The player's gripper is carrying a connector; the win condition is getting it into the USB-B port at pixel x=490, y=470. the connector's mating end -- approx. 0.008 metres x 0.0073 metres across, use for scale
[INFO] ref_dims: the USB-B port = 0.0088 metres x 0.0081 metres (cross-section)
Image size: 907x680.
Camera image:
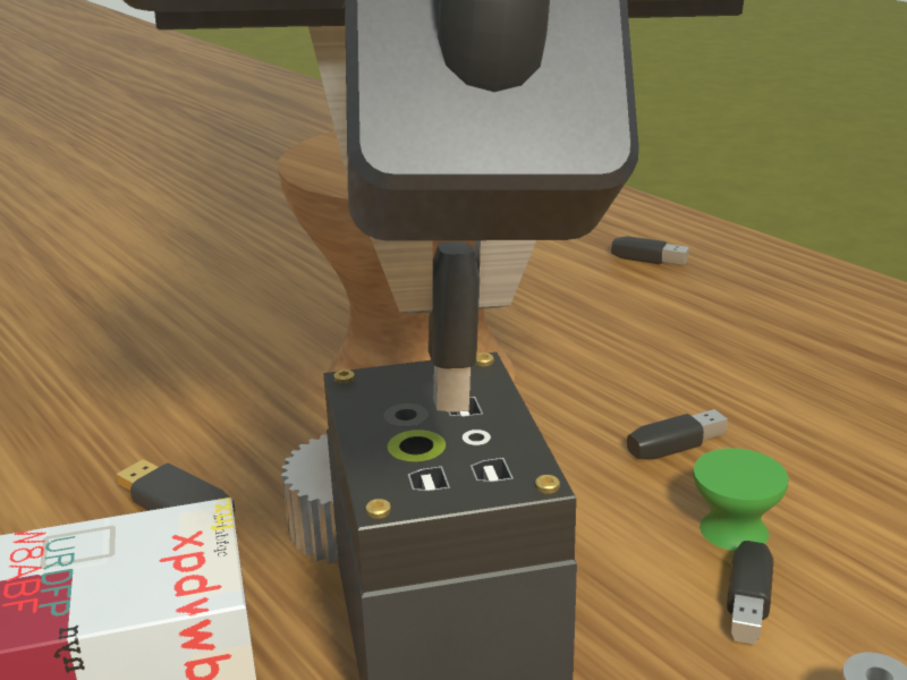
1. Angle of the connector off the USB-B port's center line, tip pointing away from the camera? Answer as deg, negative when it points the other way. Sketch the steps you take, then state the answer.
If it were straight, the connector would be seen about 60° from end-on
It's seen about 63° from end-on
Its top leans 63 - 60 = 3° away from the camera, so its tip points toward the camera
Answer: -3

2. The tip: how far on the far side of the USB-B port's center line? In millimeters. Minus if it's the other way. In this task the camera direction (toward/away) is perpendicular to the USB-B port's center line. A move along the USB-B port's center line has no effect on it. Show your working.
Tip at [450, 404], USB-B port at [490, 470]
Gap along the axis ≈ 20.1 mm
Pushed straight in, it lands at [452, 476]
Its miss has a component of 4.9 px toward the camera
Scale that way ≈ 2.32 px/mm
Offset = 4.9 / 2.32 = 2.1 mm
Answer: -2.1

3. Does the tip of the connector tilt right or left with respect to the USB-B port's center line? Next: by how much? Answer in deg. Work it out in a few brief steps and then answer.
Tip at [450, 404]
30 mm back along its center line: [454, 284]
If it were straight, that would be at [446, 288]
The difference has a component of 7.5 px right
At about 4.49 px/mm, that's 7.5 / 4.49 = 1.7 mm
Its top leans asin(1.7 / 30) = 3° that way, so its tip points left
Answer: 3° left
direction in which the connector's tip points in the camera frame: [-0.03, 0.92, 0.39]
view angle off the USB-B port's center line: 56°
